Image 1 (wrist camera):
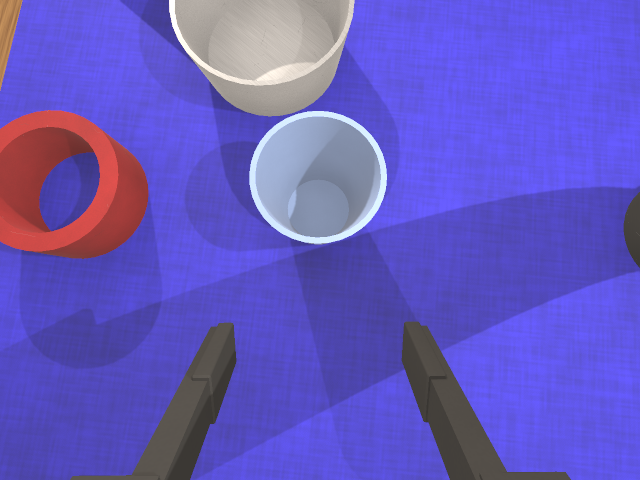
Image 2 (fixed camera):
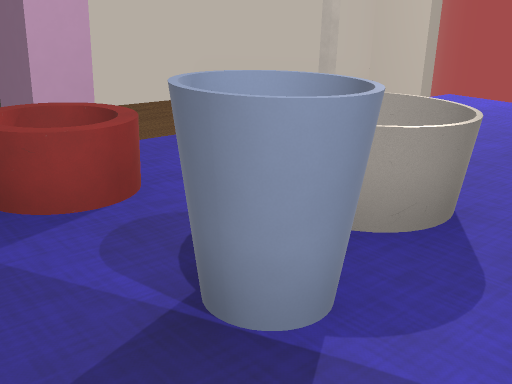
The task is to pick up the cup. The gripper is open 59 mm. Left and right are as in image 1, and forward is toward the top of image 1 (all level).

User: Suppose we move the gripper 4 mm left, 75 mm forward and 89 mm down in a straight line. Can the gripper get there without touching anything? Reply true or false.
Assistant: false
